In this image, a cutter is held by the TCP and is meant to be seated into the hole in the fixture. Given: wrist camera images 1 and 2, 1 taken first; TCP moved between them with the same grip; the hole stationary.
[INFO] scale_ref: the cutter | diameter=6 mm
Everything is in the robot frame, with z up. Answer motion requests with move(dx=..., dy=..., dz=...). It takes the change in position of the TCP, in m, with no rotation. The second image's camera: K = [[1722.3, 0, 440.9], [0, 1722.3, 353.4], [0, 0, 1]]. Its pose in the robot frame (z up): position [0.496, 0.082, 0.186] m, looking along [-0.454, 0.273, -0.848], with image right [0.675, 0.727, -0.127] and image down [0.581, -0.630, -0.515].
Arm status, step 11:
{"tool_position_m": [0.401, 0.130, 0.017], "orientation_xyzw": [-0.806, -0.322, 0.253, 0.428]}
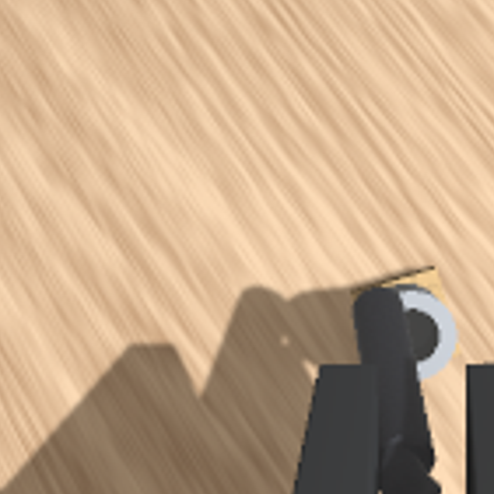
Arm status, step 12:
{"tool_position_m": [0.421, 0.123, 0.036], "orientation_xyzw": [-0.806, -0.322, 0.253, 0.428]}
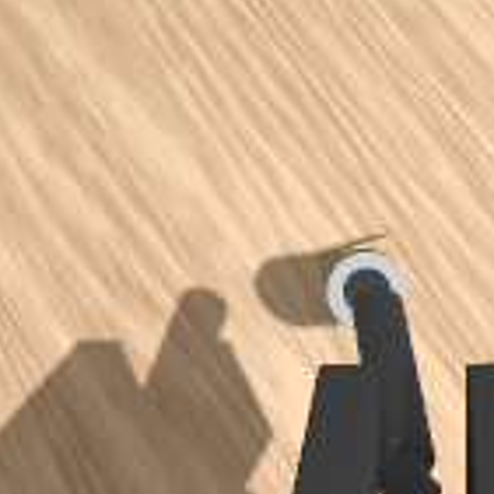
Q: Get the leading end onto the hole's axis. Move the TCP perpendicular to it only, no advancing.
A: move(dx=-0.001, dy=-0.001, dz=0.000)
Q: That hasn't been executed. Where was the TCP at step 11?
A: [0.401, 0.130, 0.017]
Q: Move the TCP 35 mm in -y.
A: move(dx=0.000, dy=-0.035, dz=0.000)
